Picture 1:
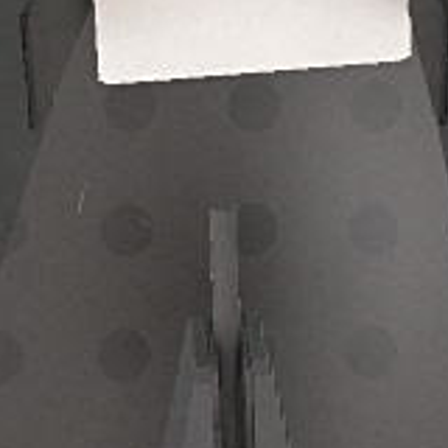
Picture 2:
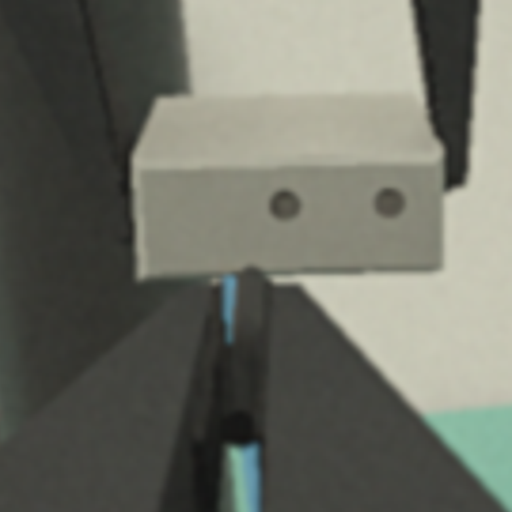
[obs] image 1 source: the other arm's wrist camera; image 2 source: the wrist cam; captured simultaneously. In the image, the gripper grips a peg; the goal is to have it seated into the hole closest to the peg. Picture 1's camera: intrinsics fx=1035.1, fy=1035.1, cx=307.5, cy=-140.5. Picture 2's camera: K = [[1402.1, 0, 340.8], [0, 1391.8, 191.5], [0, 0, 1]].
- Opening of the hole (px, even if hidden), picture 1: (248, 56)
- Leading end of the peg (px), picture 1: (222, 204)
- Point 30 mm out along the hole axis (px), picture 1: (252, 231)
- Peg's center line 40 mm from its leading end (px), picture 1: (229, 417)
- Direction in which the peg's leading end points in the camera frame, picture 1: [-0.01, -0.98, -0.22]
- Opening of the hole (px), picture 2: (284, 205)
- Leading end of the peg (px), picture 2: (251, 281)
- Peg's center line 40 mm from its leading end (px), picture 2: (242, 409)
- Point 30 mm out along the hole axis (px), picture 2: (284, 270)
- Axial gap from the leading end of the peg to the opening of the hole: 26 mm
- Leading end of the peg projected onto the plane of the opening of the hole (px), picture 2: (255, 223)
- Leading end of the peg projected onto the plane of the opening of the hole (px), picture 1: (217, 51)
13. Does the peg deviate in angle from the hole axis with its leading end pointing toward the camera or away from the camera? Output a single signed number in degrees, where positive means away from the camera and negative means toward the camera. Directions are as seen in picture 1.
0
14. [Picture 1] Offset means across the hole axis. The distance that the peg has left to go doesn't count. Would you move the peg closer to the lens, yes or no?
Yes
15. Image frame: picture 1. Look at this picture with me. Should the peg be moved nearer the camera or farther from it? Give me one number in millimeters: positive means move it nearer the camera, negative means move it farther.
+2 mm
